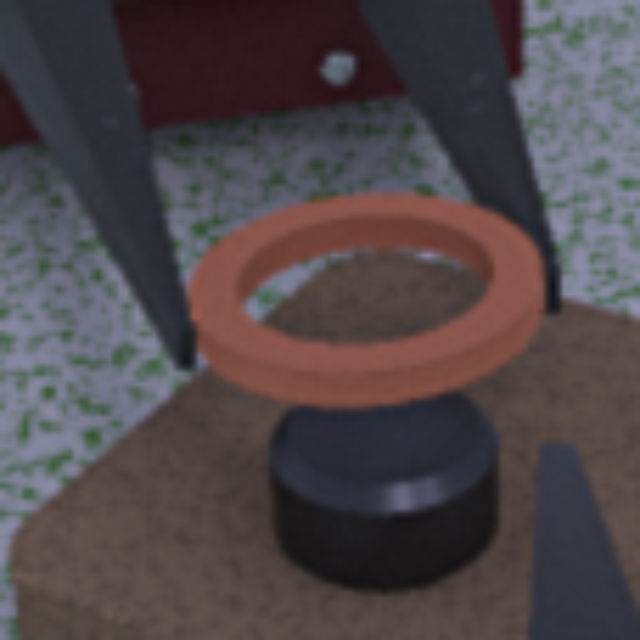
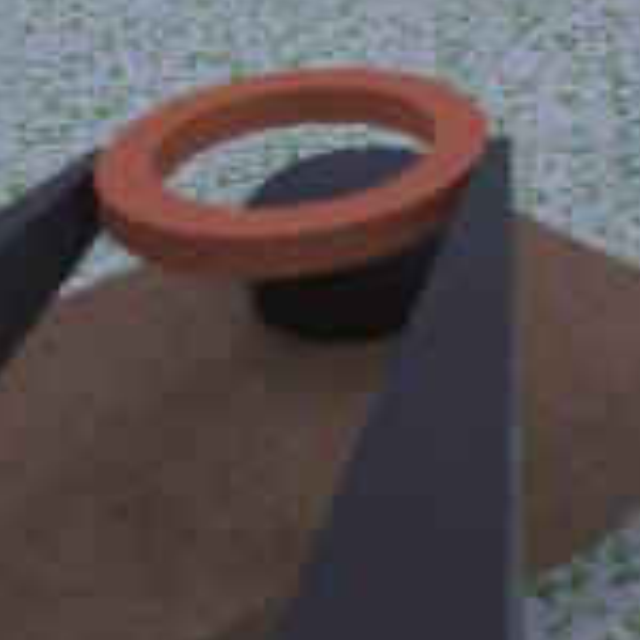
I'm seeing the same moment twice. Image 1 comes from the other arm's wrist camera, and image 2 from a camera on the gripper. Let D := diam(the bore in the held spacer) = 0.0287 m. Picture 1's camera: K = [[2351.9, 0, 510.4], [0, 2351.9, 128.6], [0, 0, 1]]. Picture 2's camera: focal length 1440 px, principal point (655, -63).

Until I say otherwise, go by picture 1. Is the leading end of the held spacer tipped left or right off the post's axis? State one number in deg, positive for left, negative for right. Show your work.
Leading end at (368, 311)
10 mm back along its center line: (361, 233)
If it were straight, that would be at (365, 234)
The difference has a component of 3.1 px left
At about 9.07 px/mm, that's 3.1 / 9.07 = 0.3 mm
Its back end leans asin(0.3 / 10) = 2° that way, so its leading end points right
So: -2
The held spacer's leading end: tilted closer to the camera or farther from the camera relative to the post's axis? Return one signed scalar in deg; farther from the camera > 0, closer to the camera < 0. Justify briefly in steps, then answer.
Leading end at (368, 311)
10 mm back along its center line: (361, 233)
If it were straight, that would be at (365, 234)
The difference has a component of 1.2 px farther from the camera
At about 4.58 px/mm, that's 1.2 / 4.58 = 0.3 mm
Its back end leans asin(0.3 / 10) = 2° that way, so its leading end points closer to the camera
So: -2
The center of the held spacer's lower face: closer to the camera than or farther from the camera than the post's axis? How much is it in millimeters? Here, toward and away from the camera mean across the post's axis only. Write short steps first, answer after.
Picture 1: leading end at (368, 311), post at (383, 427)
Picture 2: leading end at (301, 180), post at (349, 183)
Let g be the gap along the axis, d the offset away from picture 1's camera, and s the offset to the right in picture 1
s ≈ -1.2 mm
In picture 1 it looks 13.0 mm out along the axis: 0.82 g + 0.57 d = 13.0
In picture 2 it looks 1.0 mm out along the axis: 0.91 g - 0.37 d + 0.18 s = 1.0
Solving: g = 6.7 mm, d = 13.2 mm
So: 13.2 mm farther
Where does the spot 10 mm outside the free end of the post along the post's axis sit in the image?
(380, 350)
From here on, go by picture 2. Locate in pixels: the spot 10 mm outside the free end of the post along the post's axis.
(341, 102)
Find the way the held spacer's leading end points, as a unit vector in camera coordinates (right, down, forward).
[0.01, 0.95, 0.30]
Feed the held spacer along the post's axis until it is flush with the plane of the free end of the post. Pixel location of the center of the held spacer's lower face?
(307, 238)
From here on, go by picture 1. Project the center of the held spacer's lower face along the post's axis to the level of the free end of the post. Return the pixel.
(370, 360)
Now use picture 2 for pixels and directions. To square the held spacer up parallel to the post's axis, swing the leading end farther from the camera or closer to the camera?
closer
